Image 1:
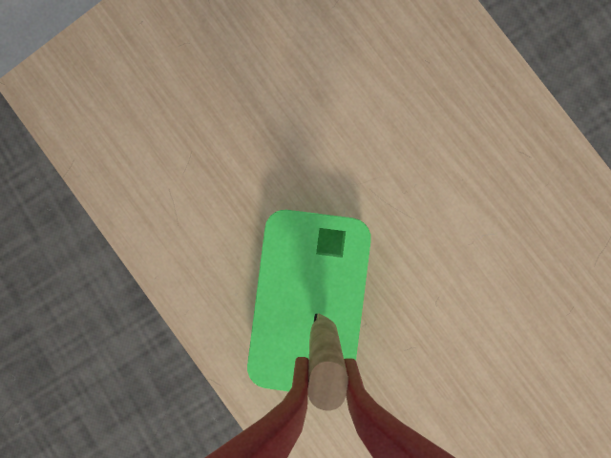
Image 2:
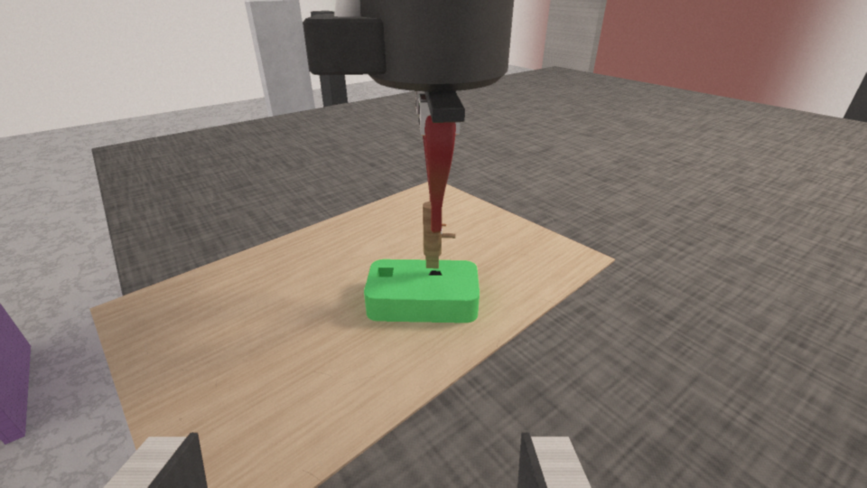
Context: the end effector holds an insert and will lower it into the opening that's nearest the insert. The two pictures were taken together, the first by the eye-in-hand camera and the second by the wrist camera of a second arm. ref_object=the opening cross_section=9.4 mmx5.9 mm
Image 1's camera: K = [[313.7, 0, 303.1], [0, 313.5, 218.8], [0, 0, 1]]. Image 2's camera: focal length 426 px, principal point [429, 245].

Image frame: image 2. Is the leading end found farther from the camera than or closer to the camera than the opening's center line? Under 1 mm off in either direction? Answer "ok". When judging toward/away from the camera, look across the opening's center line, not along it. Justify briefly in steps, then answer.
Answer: Image 2: leading end at [432, 266], opening at [435, 273]
Image 1: leading end at [322, 325], opening at [320, 325]
Let g be the gap along the axis, d the offset away from image 2's camera, and s the offset to the right in image 2
s ≈ -2.0 mm
In image 2 it looks 4.6 mm out along the axis: 0.81 g + 0.59 d = 4.6
In image 1 it looks 0.8 mm across the axis (right is positive): 0.99 d - 0.17 s = 0.8
Solving: g = 5.3 mm, d = 0.5 mm
Answer: ok
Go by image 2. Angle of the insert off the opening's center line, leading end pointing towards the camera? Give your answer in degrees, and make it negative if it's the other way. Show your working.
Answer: If it were straight, the insert would be seen about 55° from end-on
It's seen about 55° from end-on
Its rear end leans 55 - 55 = 0°
Answer: 0
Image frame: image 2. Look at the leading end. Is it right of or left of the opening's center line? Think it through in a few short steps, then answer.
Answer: Leading end at [432, 266], opening at [435, 273]
Gap along the axis ≈ 5.4 mm
Pushed straight in, it lands at [432, 272]
Its miss has a component of 2.8 px left
Scale that way ≈ 1.44 px/mm
Offset = 2.8 / 1.44 = 1.9 mm
Answer: left
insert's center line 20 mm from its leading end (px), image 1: [324, 344]
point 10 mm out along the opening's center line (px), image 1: [321, 334]
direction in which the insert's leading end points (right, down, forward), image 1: [0.03, 0.01, 1.00]
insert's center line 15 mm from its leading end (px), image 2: [432, 248]
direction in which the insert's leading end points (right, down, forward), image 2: [0.01, 0.84, 0.54]
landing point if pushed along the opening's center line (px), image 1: [322, 321]
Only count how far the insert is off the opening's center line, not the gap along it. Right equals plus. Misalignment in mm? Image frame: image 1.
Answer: 0.8 mm
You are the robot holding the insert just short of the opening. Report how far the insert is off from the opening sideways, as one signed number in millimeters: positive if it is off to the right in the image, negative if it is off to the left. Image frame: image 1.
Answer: +0.8 mm
